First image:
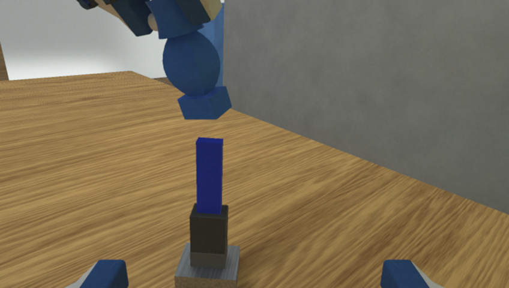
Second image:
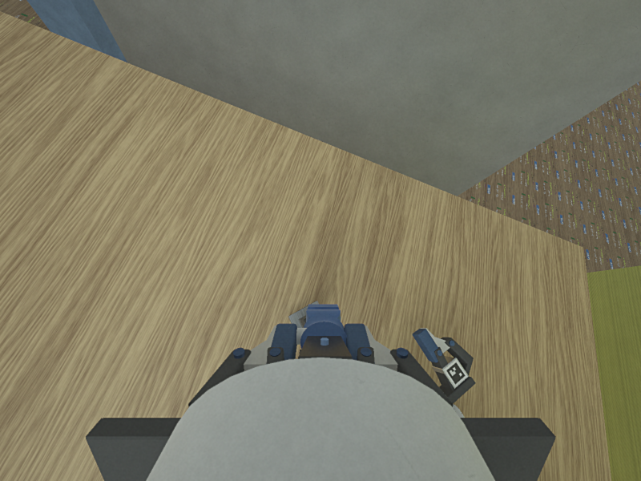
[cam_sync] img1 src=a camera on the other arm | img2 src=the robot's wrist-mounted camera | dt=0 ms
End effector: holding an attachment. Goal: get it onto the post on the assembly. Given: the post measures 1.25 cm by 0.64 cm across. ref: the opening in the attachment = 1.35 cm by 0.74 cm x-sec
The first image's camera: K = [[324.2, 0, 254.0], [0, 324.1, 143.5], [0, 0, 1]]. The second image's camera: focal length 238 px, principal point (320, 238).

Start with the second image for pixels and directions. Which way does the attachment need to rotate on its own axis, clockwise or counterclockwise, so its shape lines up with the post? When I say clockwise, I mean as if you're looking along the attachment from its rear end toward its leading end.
Counterclockwise
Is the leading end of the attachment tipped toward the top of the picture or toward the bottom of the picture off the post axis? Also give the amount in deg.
Up, 13°
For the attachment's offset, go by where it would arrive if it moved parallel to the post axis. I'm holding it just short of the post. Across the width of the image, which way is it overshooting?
To the left.
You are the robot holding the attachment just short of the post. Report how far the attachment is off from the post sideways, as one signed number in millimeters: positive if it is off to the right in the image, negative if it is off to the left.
-5.0 mm
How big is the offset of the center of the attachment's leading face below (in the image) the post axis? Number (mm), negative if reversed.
-5.4
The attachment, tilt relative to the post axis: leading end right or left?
Right
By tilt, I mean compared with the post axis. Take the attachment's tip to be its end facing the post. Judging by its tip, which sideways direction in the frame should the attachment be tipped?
Left
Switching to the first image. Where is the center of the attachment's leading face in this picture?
(208, 113)
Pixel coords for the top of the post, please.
(209, 140)
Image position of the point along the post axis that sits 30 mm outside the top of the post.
(209, 79)
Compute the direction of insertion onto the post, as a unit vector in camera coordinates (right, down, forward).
[-0.05, 0.92, 0.38]
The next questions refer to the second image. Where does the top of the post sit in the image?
(326, 322)
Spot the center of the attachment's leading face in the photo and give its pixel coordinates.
(323, 314)
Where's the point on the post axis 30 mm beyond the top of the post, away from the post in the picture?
(337, 323)
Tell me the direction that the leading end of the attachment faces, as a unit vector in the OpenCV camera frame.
[0.00, 0.09, 1.00]
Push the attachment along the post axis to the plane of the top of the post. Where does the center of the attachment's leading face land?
(319, 314)
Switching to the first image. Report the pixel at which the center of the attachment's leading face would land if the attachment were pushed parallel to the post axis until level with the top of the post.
(208, 134)
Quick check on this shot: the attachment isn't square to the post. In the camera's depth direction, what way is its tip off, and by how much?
Away from the camera, 3°
